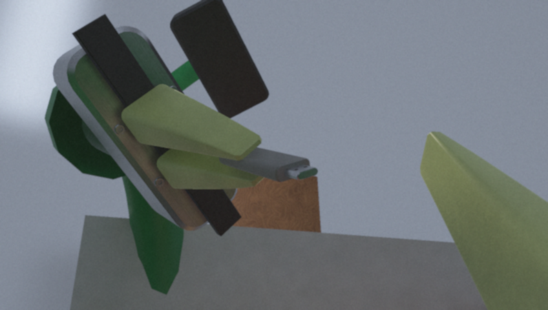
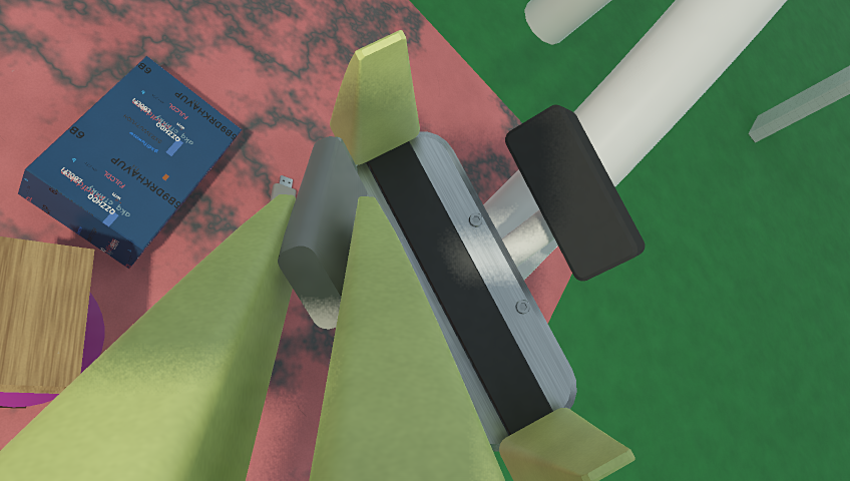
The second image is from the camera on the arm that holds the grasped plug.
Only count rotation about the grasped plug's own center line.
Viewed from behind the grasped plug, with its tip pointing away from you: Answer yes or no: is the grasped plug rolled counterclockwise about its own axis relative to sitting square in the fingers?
yes
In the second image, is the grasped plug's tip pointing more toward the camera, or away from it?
away
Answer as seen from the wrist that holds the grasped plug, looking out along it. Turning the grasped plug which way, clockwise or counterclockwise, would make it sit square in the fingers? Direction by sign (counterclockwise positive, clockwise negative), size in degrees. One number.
-25
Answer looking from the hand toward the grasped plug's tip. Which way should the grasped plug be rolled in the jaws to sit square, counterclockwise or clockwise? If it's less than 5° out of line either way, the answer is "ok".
clockwise
